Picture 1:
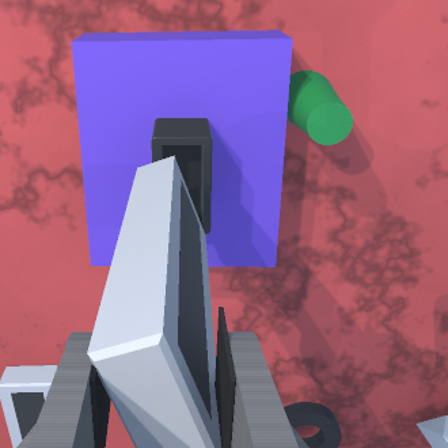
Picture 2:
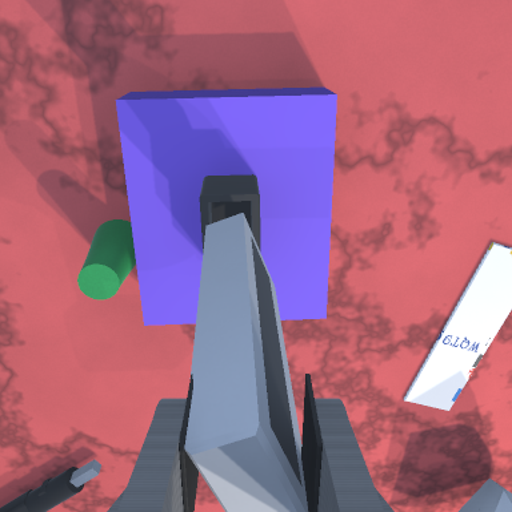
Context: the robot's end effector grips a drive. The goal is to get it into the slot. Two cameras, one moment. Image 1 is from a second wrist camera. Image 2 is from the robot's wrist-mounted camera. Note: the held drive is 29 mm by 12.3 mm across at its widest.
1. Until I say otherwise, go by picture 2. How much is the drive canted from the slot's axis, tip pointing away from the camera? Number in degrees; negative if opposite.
-3

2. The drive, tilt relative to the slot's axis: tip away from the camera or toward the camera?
Toward

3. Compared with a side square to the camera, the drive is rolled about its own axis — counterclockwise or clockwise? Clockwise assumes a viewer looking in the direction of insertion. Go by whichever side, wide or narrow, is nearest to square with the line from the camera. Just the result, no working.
Counterclockwise

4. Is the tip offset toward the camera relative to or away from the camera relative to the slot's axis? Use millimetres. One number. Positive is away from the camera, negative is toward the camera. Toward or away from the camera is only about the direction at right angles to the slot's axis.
-0.2

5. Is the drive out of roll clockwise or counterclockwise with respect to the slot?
Counterclockwise

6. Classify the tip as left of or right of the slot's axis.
Right

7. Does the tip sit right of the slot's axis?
Yes

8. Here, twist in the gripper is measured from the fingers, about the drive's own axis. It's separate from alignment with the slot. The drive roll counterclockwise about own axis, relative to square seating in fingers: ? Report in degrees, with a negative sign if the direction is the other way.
+21

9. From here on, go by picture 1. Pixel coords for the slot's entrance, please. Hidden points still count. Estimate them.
[182, 188]

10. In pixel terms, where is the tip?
[172, 200]

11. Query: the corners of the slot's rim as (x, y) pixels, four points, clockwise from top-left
[159, 145], [204, 144], [203, 228], [161, 228]

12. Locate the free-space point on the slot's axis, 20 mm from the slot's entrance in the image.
[182, 219]

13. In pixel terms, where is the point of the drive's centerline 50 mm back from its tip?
[165, 308]

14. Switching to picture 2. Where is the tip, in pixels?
[241, 255]

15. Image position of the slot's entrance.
[231, 244]

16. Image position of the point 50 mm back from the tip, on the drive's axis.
[248, 376]

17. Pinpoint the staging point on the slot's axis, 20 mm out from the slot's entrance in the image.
[231, 275]

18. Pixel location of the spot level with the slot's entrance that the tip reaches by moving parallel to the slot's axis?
[241, 243]

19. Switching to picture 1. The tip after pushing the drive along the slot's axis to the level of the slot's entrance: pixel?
[172, 188]

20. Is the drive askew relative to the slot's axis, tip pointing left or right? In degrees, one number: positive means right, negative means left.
+1
